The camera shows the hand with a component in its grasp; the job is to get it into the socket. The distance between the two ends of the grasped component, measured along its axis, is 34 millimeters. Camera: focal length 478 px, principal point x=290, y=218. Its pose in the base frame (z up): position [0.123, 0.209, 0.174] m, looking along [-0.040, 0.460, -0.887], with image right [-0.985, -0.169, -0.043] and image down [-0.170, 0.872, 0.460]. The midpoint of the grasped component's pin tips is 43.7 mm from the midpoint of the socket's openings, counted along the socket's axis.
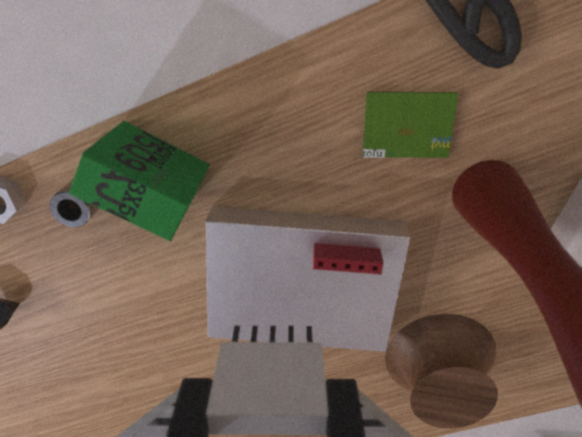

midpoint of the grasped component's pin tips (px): x=273, y=327
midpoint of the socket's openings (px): x=348, y=266
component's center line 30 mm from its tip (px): x=268, y=410
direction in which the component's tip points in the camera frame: [0.00, -0.42, 0.91]
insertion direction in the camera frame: [0.04, -0.46, 0.89]
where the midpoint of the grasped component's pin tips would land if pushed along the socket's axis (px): x=282, y=248
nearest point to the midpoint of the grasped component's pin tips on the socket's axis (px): x=357, y=350
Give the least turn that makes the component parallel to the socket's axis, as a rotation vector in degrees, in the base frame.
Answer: [-3, 2, 0]
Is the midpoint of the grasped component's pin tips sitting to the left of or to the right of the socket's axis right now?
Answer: left
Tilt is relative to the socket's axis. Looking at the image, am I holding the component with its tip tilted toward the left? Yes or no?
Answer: Yes
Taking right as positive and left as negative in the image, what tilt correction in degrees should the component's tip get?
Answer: 2°
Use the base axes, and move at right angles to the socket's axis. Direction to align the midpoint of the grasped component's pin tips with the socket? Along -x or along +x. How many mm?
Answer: -x, 25.2 mm
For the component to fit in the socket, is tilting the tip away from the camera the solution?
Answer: No
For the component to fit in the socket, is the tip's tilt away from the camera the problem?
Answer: Yes
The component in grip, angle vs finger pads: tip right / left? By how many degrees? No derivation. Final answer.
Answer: 0°
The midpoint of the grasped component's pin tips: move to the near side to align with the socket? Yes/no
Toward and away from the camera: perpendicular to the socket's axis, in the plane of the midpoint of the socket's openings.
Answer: no
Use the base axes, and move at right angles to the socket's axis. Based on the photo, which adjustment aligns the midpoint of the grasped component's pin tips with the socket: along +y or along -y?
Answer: +y
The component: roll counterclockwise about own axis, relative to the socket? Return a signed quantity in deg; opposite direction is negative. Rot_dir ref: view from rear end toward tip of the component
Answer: +4
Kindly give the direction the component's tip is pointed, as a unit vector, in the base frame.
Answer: [0.03, 0.05, -1.00]
